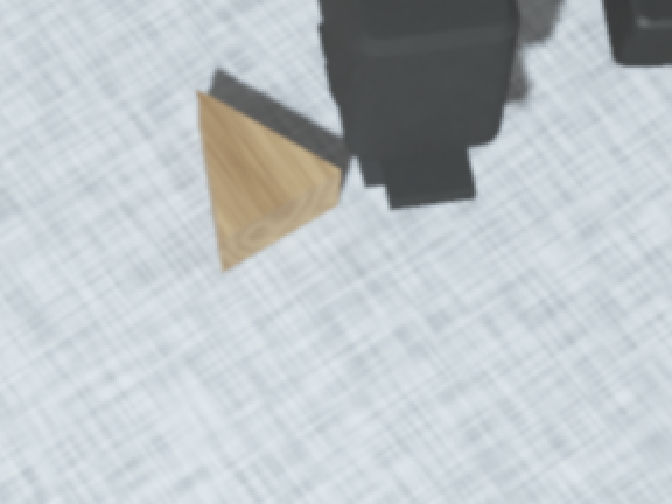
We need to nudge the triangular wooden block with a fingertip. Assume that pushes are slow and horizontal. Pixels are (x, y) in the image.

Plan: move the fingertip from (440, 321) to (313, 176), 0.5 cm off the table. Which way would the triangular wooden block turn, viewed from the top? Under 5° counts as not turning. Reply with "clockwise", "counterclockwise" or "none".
counterclockwise
